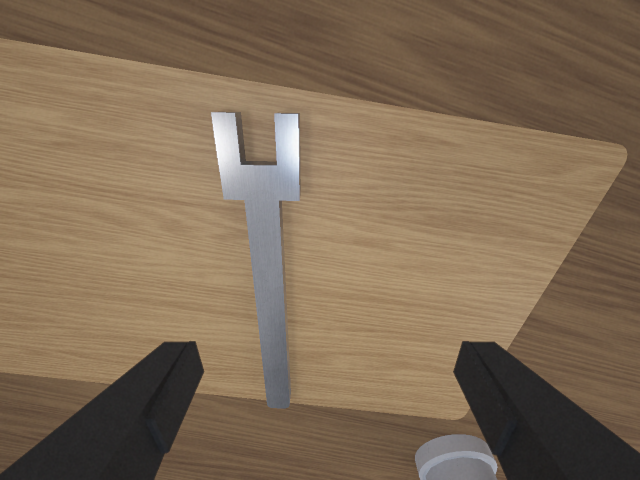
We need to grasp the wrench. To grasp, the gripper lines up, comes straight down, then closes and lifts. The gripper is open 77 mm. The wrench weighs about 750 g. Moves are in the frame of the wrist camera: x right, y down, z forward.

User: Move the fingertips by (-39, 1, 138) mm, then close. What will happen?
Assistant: It's held firmly, and lifts cleanly.

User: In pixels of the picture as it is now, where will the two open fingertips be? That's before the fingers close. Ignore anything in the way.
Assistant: (225, 285) and (322, 285)

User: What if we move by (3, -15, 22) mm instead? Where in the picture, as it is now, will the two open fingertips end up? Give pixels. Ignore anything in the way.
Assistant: (234, 293) and (436, 293)

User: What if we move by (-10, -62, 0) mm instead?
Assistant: (167, 152) and (423, 150)

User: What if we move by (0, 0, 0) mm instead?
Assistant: (202, 355) and (457, 356)

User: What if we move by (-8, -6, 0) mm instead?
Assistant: (174, 335) and (429, 335)
